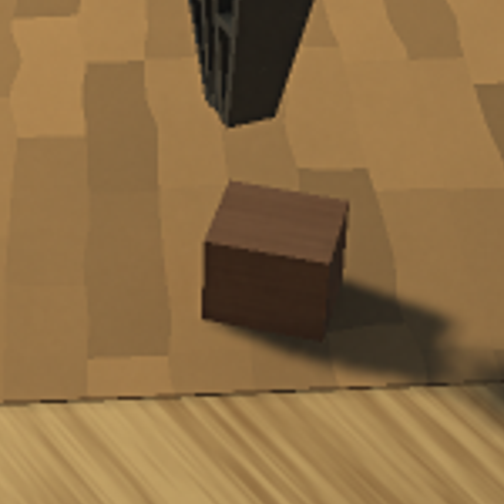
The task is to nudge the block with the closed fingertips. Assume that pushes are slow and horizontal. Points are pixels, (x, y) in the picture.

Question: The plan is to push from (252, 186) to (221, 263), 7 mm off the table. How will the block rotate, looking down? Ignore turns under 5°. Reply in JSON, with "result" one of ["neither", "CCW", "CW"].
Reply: {"result": "CCW"}

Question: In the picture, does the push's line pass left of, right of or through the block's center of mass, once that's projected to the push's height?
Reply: Left of it

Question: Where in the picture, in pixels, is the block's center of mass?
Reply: (275, 260)

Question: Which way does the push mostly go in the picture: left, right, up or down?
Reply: down
